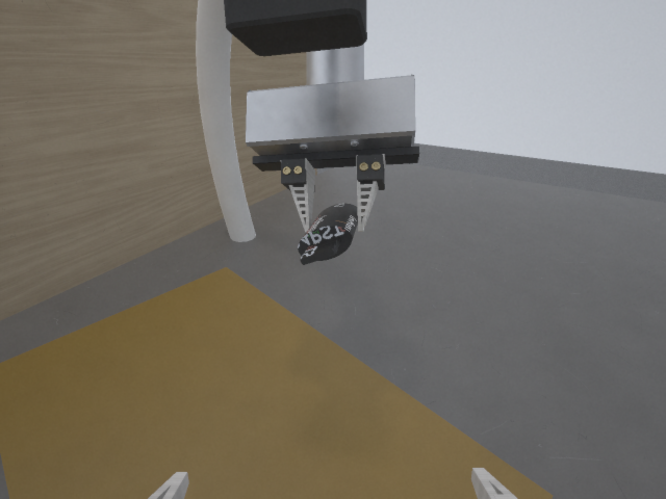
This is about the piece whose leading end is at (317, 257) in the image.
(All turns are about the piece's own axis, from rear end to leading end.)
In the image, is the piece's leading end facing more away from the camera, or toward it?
Toward

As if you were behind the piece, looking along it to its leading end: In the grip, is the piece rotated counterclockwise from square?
No

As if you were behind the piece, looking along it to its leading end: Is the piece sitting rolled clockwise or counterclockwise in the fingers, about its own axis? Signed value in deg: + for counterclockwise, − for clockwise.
-18
